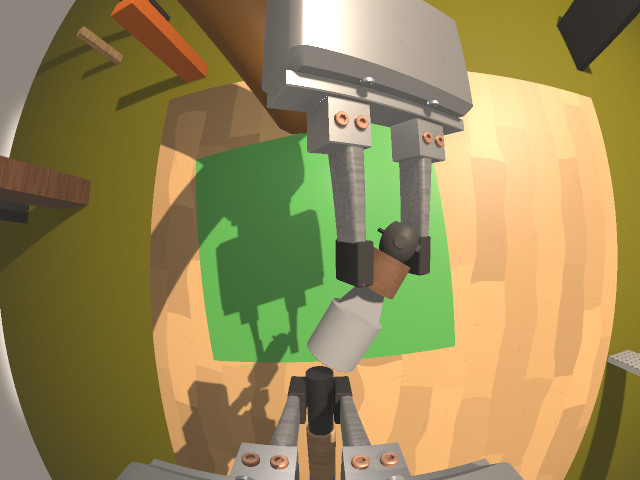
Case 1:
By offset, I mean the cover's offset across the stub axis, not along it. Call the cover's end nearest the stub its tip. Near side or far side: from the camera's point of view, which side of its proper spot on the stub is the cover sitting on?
Far side

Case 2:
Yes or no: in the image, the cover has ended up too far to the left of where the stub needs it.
No

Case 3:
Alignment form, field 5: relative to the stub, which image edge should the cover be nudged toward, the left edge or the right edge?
Left edge

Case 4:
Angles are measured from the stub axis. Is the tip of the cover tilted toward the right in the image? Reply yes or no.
no

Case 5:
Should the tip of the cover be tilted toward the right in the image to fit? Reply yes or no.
yes
